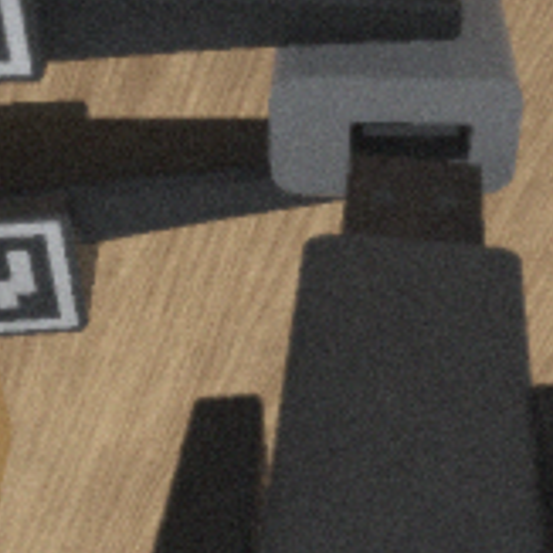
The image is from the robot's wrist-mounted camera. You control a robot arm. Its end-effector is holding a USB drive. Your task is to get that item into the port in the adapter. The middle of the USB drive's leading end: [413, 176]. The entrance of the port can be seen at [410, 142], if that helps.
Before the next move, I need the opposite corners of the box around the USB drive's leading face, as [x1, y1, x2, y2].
[346, 151, 482, 200]
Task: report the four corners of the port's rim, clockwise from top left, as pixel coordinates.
[349, 122], [473, 123], [469, 161], [348, 161]
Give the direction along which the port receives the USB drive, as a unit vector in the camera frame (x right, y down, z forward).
[-0.09, -0.58, 0.81]
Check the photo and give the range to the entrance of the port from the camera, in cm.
11.2 cm
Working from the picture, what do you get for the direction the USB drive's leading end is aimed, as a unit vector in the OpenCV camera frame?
[-0.02, -0.58, 0.82]
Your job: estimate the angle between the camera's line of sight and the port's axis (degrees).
38
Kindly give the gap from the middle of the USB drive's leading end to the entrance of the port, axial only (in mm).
11
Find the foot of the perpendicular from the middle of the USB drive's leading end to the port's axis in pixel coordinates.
[415, 212]
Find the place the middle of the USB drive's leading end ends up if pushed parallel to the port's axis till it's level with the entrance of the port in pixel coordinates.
[408, 107]
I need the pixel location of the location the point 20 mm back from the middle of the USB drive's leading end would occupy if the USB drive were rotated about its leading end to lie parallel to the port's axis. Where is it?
[425, 344]
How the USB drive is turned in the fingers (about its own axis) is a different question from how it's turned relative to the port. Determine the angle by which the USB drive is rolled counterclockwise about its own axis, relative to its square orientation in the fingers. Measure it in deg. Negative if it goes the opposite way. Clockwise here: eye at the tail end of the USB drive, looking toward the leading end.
-4
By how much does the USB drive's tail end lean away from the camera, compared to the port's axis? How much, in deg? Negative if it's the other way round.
0
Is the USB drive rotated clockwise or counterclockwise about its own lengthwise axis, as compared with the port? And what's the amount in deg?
3° clockwise
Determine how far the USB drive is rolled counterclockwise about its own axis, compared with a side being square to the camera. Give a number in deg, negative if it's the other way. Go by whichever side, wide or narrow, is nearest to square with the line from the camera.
-4
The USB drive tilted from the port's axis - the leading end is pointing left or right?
Right
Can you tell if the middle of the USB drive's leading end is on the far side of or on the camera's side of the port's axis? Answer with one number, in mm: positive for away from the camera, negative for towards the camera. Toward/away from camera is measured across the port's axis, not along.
-4
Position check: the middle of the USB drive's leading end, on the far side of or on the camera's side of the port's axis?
Camera's side
